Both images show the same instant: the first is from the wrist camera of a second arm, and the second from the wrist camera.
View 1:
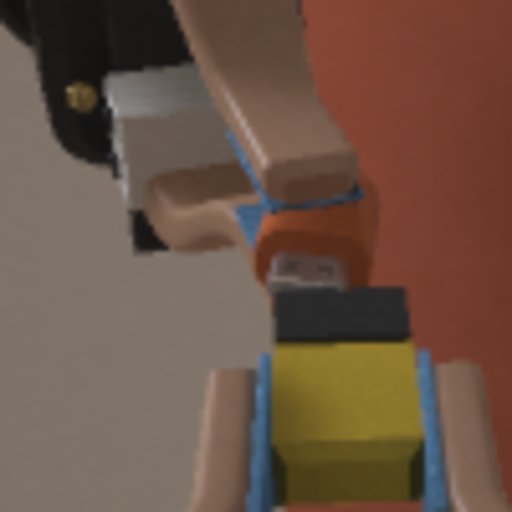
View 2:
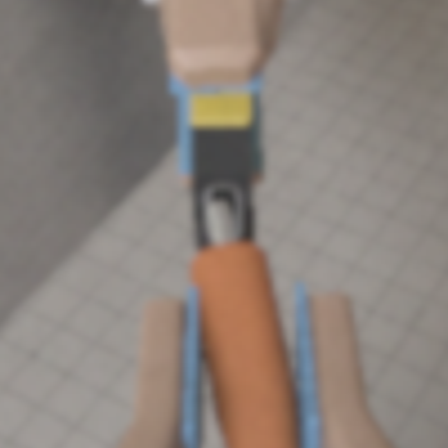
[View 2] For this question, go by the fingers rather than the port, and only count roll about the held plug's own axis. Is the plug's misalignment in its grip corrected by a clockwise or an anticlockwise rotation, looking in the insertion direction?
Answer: Clockwise
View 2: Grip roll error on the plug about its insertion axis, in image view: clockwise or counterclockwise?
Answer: counterclockwise
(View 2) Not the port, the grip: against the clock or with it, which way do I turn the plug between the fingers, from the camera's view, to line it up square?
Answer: with
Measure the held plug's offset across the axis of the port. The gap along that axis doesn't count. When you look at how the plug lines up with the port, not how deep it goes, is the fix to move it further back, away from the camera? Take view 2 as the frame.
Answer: Yes
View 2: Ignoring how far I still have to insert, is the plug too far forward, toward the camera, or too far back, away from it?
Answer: It's too far forward.
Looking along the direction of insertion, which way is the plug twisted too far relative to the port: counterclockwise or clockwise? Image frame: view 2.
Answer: counterclockwise
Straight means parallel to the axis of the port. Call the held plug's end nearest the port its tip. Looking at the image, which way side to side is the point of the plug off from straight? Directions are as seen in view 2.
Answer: Left
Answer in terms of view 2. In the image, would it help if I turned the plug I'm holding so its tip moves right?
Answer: Yes
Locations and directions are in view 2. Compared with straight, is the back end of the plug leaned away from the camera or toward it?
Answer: Away from the camera
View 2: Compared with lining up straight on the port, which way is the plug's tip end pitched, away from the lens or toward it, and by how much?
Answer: Toward the lens, 6°
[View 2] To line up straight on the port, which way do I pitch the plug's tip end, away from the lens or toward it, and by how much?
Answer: Away from the lens, 6°
